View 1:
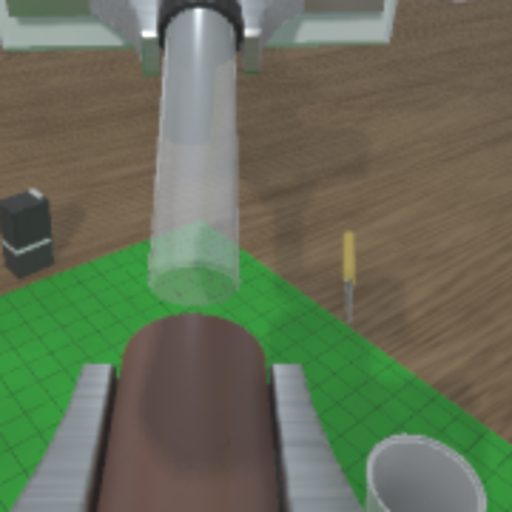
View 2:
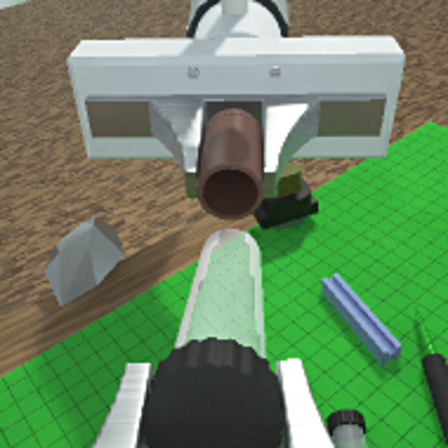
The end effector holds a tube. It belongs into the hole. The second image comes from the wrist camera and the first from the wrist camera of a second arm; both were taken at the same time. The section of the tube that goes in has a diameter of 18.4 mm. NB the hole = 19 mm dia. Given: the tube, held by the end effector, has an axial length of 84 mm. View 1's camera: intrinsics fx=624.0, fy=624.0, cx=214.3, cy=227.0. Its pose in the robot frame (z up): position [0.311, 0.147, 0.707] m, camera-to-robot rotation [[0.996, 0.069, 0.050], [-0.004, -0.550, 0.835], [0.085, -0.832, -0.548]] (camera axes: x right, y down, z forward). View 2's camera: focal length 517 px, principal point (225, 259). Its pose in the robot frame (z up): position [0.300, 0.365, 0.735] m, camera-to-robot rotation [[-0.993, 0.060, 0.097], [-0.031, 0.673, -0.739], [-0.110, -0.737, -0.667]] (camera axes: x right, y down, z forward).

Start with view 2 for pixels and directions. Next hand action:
Swing the tube's back end 20° away from the viewer, pivoting on its tip. Shift the tube 1.2 mm to the left and 6.4 mm toward the viewer. Then guide it straight in.
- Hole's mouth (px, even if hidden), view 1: (194, 363)
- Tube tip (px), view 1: (193, 287)
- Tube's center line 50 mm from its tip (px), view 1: (198, 106)
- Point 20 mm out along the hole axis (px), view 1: (197, 281)
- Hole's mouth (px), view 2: (230, 193)
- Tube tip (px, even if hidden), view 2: (231, 255)
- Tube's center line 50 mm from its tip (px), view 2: (222, 329)
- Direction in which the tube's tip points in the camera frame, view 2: [0.05, -0.33, 0.94]
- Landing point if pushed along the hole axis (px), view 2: (233, 209)
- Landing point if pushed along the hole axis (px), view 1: (189, 390)

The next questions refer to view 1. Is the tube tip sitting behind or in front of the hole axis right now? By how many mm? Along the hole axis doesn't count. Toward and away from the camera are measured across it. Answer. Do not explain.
Behind, 6.5 mm

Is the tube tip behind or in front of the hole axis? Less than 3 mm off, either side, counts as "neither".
Behind

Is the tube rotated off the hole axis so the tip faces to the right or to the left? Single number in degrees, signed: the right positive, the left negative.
+1
